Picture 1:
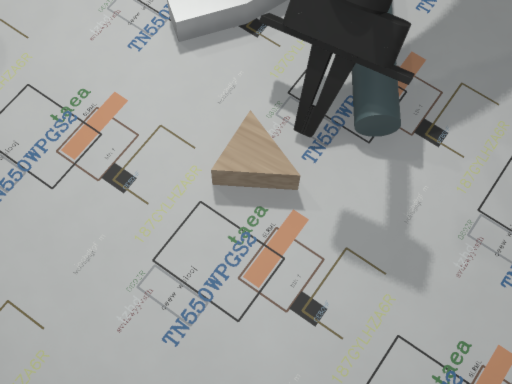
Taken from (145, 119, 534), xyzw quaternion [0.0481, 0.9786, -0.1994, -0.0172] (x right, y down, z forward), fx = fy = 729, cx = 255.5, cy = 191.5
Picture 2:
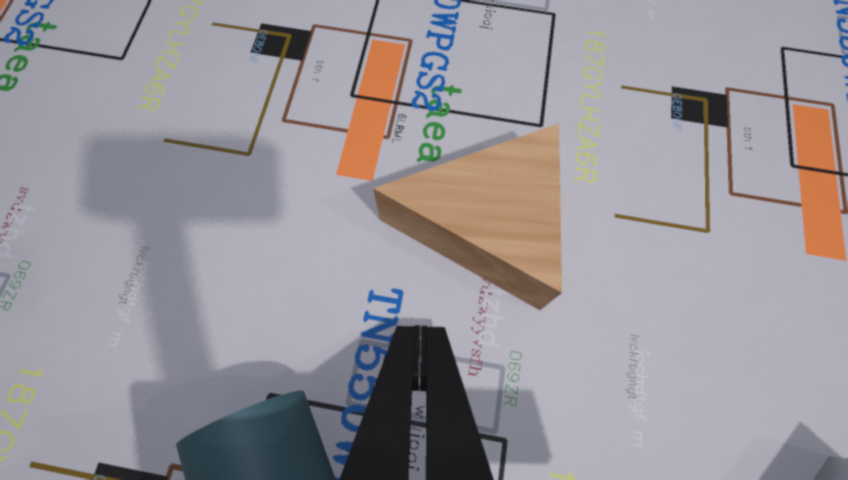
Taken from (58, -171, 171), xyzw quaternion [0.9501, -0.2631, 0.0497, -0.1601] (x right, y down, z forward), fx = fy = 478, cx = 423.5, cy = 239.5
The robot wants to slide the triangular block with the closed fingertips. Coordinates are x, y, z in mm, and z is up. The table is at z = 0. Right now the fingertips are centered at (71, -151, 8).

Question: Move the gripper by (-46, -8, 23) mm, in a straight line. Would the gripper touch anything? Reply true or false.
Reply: true
